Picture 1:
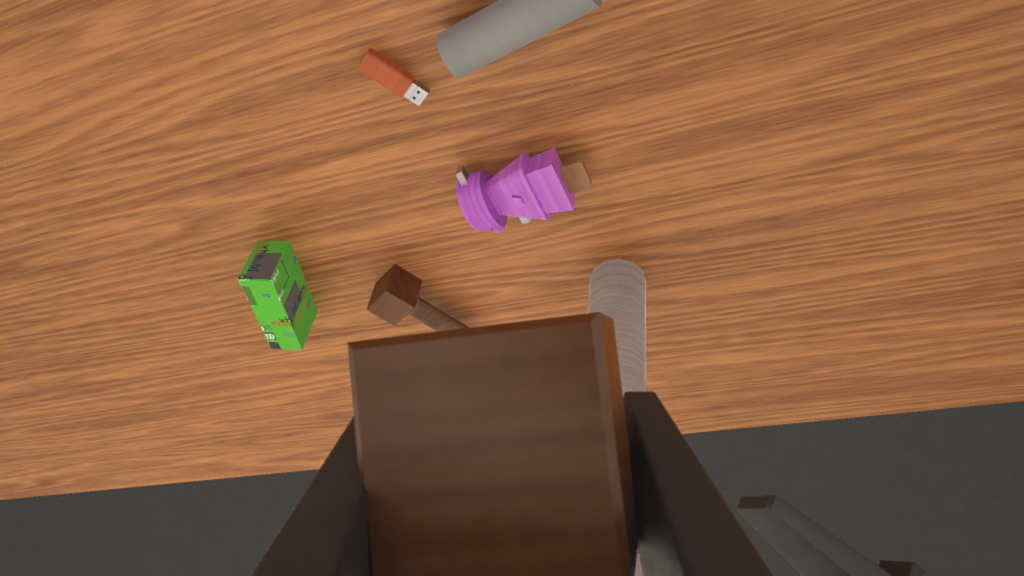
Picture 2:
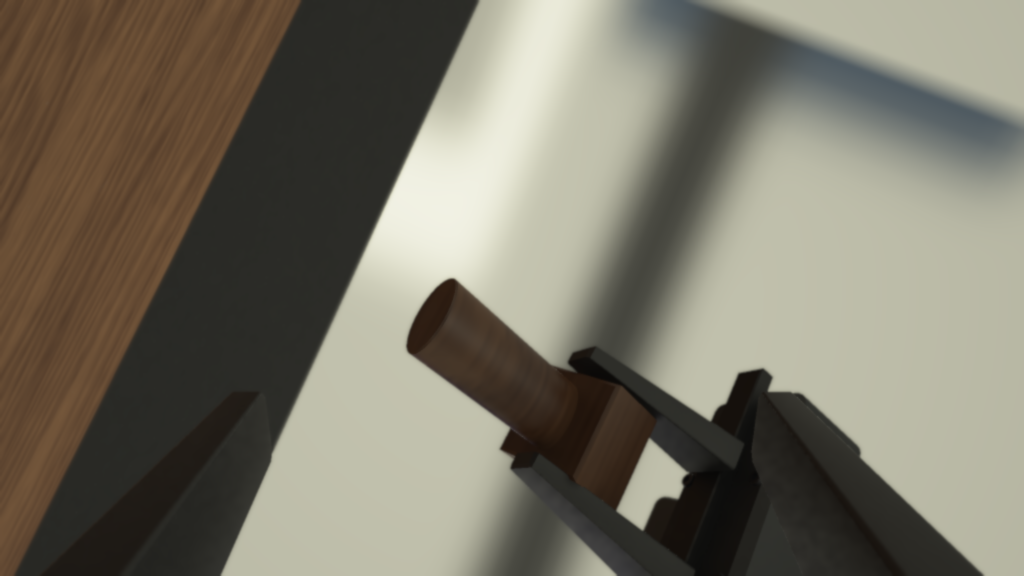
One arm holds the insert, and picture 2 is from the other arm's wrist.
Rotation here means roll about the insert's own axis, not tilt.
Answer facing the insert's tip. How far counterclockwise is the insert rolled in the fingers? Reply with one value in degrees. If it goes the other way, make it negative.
-6
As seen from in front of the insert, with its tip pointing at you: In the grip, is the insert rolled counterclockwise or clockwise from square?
Clockwise
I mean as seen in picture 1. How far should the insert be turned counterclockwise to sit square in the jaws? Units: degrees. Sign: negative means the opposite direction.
-6
